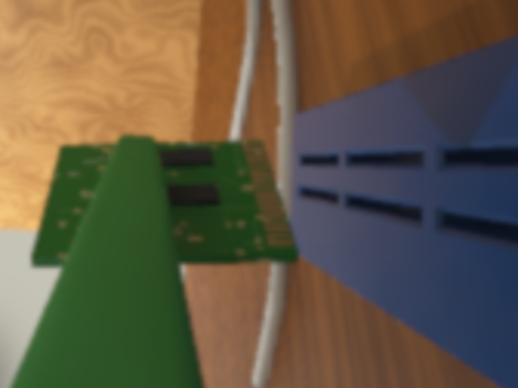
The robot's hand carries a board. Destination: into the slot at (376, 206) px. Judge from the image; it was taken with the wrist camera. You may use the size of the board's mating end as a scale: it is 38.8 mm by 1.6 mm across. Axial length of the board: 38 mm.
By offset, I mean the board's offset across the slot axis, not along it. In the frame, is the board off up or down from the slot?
up
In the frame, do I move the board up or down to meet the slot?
down
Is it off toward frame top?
Yes
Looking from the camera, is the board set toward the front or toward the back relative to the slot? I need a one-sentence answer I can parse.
It is set toward the back.
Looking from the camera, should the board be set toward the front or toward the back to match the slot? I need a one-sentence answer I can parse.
It should be set toward the front.
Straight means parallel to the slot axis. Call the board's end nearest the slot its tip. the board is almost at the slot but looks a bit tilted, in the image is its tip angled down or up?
its tip is angled up.
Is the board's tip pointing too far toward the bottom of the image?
No
